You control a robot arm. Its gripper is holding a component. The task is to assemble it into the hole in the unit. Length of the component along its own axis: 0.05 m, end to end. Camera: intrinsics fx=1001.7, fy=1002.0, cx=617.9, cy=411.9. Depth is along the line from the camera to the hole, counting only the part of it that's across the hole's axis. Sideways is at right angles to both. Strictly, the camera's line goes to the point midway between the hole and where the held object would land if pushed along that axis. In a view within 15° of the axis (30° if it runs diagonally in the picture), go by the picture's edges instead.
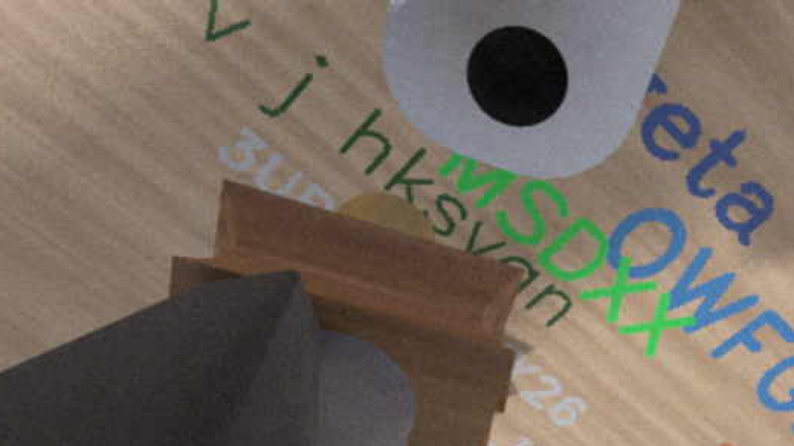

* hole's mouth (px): (517, 78)
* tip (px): (385, 233)
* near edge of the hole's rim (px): (536, 30)
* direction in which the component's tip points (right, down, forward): [-0.01, -0.63, 0.78]
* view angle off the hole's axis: 20.4°
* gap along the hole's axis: 26.5 mm
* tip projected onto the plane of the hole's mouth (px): (429, 134)
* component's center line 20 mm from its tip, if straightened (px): (338, 340)
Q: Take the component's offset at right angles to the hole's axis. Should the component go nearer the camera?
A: Yes
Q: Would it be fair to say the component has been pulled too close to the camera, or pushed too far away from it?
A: pushed
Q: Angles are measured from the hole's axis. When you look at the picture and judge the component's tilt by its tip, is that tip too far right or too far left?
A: The tip is too far left.
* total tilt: 2.5°
